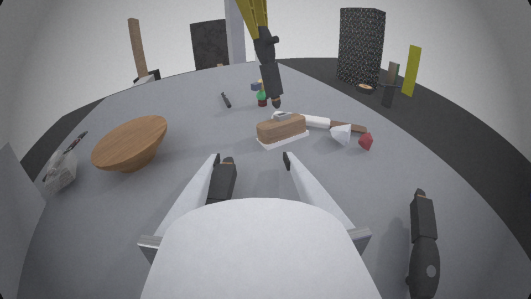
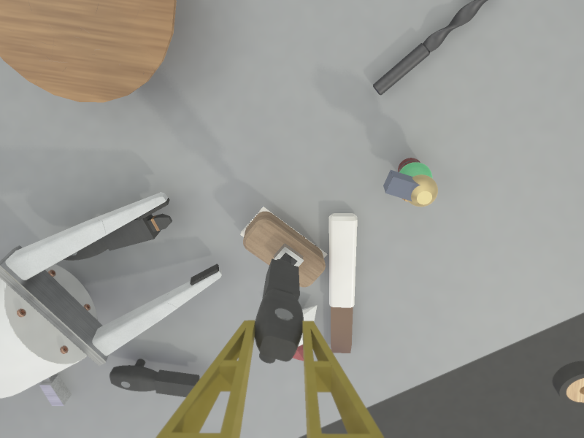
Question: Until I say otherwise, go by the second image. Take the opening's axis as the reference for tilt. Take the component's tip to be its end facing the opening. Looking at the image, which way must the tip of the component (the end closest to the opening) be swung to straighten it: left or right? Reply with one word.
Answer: left
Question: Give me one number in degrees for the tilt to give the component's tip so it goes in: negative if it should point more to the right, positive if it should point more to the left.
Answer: +2°
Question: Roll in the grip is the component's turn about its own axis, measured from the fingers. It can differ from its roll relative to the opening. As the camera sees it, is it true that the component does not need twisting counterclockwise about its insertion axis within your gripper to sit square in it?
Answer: No
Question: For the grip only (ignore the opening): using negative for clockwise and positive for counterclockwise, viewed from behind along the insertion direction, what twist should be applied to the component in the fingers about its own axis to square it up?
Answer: 18°
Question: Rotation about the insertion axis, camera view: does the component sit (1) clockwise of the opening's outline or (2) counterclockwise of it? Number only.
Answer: 2
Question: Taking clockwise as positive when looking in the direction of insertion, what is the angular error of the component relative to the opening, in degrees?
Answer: -20°
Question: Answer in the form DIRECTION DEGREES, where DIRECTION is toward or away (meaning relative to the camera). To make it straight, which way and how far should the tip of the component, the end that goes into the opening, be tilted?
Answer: toward 4
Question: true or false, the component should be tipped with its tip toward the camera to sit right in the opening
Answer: true
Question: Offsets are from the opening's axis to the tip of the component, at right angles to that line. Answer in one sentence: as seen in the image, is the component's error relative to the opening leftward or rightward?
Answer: Its error is leftward.
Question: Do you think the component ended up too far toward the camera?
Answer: Yes
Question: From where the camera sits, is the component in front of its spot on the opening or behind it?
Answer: in front
